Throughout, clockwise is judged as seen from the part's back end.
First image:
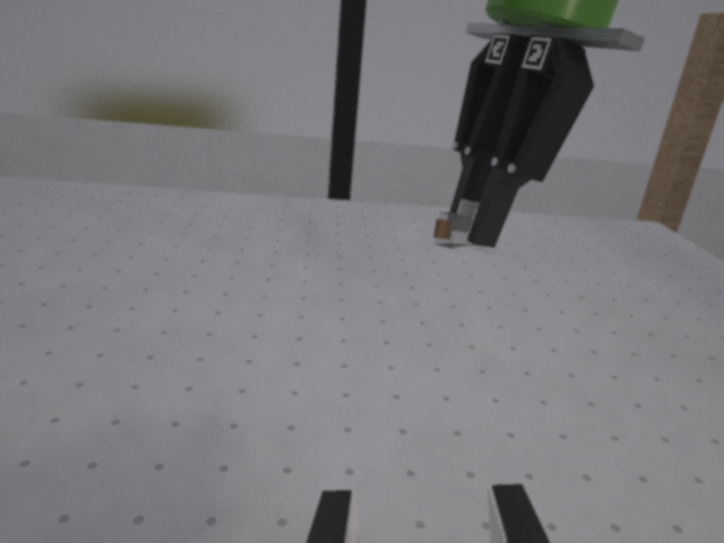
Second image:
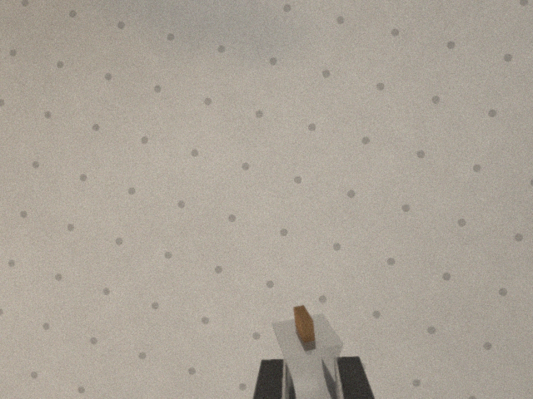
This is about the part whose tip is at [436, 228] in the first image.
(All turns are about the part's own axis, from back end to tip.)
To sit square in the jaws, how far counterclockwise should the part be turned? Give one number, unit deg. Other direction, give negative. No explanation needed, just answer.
+14
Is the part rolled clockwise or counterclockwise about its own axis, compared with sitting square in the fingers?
Clockwise
